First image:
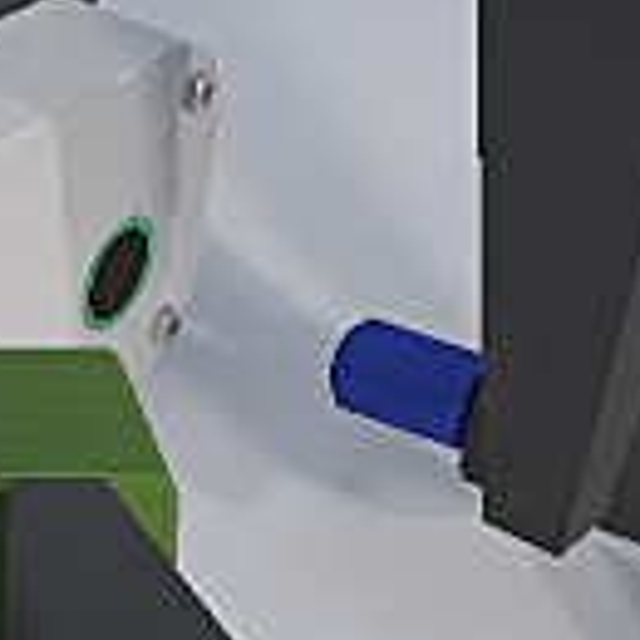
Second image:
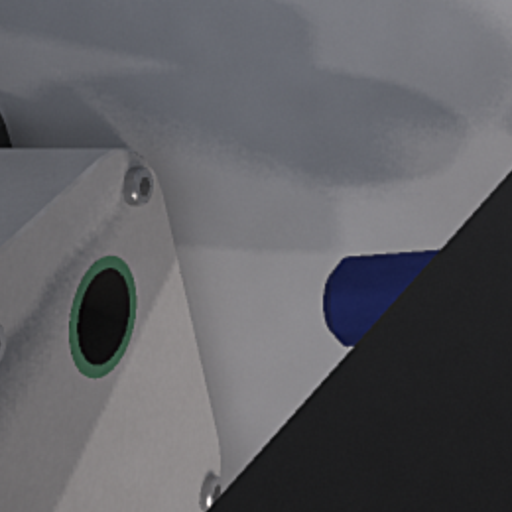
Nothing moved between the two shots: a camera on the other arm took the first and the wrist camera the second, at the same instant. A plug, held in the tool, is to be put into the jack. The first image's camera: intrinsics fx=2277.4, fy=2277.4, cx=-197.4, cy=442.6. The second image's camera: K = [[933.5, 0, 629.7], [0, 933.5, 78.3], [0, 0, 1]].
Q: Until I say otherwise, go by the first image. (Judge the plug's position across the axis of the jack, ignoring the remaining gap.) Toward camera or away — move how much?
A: 1.4 mm toward the camera.

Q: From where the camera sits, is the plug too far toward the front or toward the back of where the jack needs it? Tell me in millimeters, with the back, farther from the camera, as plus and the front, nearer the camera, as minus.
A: +1.4 mm

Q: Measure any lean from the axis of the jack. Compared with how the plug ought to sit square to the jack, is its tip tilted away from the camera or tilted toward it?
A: Toward it

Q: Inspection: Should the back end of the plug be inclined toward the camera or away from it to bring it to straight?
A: The back end should be inclined 4° toward the camera.

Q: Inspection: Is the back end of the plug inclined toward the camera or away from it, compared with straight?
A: The back end is inclined 4° away from the camera.

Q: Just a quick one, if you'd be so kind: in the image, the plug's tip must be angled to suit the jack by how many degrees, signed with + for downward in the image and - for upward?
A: -5°

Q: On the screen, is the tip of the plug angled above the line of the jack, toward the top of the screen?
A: No

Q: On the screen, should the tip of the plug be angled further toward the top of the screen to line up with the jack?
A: Yes

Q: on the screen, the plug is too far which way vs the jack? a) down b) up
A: b
